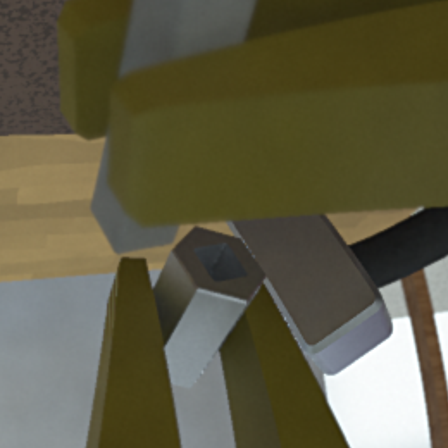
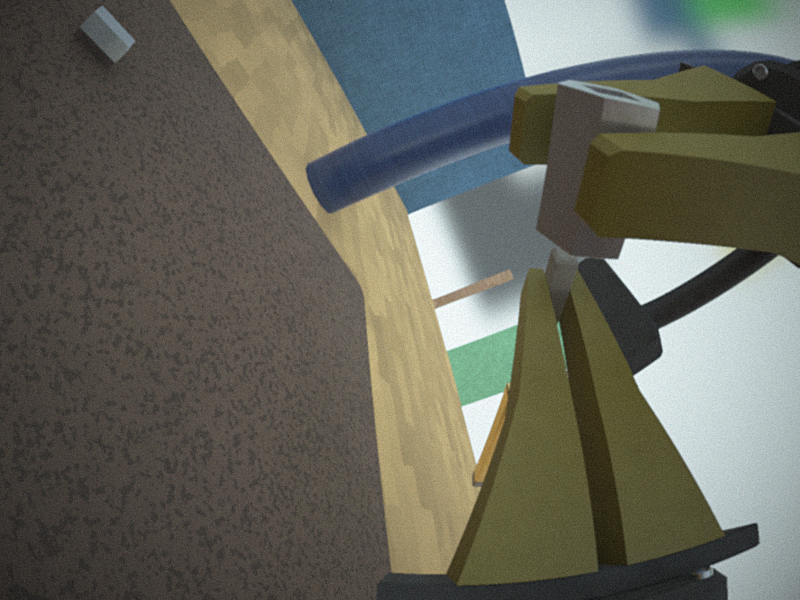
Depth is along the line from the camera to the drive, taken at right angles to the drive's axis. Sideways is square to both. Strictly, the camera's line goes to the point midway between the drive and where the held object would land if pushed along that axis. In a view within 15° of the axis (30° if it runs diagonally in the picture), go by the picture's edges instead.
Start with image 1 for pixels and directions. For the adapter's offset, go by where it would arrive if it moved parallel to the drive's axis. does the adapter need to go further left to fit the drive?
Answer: yes

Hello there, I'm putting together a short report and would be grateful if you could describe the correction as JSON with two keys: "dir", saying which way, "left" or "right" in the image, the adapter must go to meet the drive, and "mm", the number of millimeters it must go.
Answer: {"dir": "left", "mm": 11}

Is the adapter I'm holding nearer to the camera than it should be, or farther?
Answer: It's farther than it should be.

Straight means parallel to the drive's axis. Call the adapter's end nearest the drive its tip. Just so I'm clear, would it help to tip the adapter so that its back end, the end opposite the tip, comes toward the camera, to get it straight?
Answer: No

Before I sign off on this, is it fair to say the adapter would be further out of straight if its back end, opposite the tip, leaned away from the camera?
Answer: No

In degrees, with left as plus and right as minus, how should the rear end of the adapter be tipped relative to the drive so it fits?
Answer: -3°

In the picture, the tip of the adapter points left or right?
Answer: right

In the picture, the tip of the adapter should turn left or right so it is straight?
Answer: left
